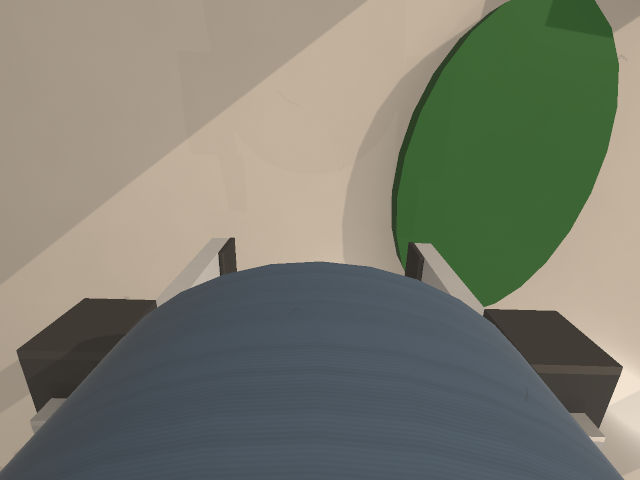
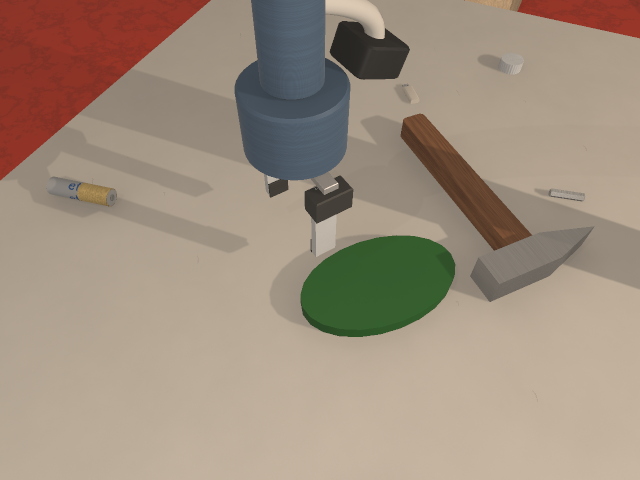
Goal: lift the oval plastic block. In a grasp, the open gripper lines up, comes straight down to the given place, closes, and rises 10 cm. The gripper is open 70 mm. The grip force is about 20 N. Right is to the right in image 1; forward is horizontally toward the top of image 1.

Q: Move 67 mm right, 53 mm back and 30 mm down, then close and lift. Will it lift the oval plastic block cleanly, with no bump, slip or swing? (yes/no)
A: no

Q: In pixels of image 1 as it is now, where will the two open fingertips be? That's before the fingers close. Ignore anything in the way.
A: [380, 326] and [508, 330]

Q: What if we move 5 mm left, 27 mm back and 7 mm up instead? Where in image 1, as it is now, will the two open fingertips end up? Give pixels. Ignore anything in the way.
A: [225, 324] and [390, 328]

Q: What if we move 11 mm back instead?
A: [238, 281] and [403, 286]
